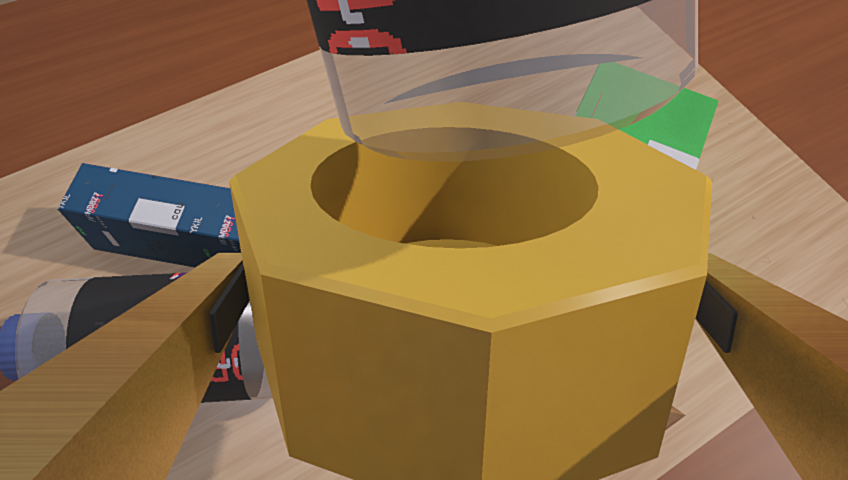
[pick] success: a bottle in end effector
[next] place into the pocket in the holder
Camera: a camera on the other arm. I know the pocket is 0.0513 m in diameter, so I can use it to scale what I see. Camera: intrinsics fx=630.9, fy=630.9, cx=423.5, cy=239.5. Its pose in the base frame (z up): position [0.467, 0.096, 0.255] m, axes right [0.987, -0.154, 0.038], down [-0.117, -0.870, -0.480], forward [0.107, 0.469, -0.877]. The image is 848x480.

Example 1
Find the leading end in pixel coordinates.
[511, 98]

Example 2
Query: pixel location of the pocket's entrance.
[453, 175]

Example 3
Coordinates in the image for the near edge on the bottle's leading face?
[516, 155]

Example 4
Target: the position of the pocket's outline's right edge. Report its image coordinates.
[596, 181]

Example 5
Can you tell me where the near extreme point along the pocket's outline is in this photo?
[444, 247]

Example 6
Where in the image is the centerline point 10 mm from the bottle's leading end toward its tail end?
[501, 27]

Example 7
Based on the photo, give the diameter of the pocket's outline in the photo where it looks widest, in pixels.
287 px

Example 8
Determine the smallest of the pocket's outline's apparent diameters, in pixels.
120 px

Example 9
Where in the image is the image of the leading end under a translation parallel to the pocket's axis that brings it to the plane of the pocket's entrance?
[503, 218]

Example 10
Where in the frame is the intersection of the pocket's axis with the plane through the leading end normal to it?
[455, 68]

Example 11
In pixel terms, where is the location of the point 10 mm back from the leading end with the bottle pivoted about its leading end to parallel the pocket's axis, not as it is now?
[516, 26]

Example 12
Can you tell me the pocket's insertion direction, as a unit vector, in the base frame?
[-0.05, -0.52, -0.85]

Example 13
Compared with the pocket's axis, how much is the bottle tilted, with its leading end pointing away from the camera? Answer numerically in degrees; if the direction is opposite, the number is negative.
-1

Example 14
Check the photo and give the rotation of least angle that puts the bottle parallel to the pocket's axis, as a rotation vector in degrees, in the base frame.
[4, 9, -6]

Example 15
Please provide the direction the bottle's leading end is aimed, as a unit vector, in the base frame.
[0.14, -0.57, -0.81]

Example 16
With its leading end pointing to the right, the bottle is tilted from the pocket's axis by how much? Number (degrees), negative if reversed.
12

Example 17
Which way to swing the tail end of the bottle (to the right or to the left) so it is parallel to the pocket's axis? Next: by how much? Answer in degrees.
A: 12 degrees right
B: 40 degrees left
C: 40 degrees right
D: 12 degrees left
A

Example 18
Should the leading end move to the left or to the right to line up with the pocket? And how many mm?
left, 9 mm

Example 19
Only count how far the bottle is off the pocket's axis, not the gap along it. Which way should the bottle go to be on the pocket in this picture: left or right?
left

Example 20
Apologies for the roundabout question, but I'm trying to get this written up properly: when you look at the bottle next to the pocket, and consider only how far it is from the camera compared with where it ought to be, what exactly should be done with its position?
Move it farther from the camera

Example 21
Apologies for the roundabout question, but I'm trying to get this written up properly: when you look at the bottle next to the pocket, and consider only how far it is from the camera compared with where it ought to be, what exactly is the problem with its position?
It's too close to the camera

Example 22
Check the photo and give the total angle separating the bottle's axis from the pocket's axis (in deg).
12 degrees
